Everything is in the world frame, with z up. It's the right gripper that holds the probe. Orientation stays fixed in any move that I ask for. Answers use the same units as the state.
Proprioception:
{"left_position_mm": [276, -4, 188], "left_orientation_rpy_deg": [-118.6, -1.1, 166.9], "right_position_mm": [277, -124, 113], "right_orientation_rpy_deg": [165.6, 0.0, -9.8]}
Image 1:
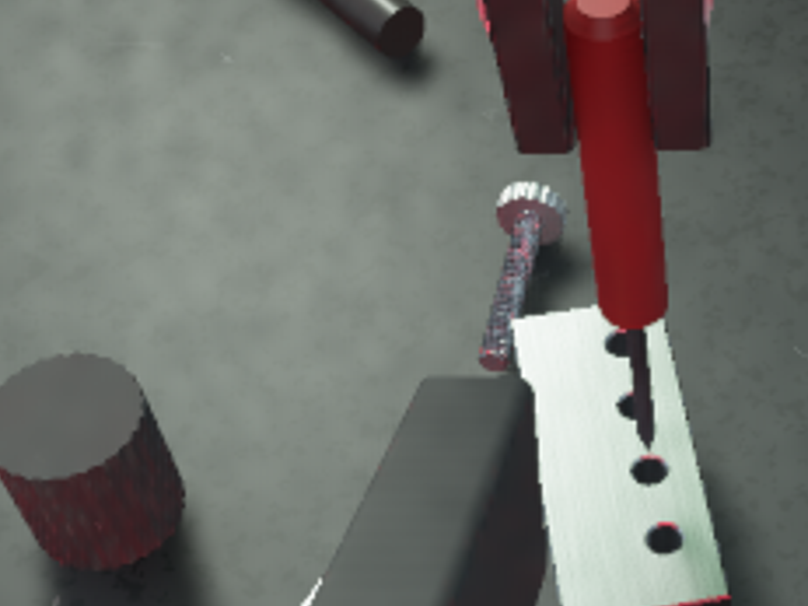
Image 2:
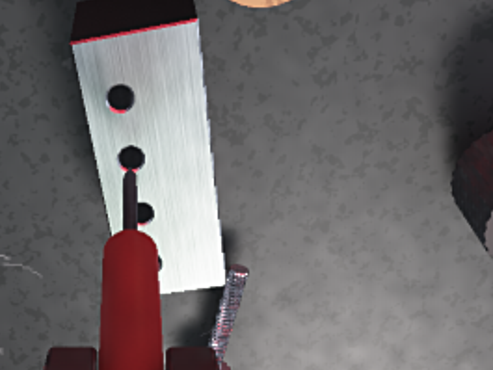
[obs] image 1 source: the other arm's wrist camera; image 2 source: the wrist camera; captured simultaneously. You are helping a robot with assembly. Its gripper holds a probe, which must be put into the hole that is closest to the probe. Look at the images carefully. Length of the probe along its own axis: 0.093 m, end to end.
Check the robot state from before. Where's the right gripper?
[277, -124, 113]

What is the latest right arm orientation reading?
[165.6, 0.0, -9.8]
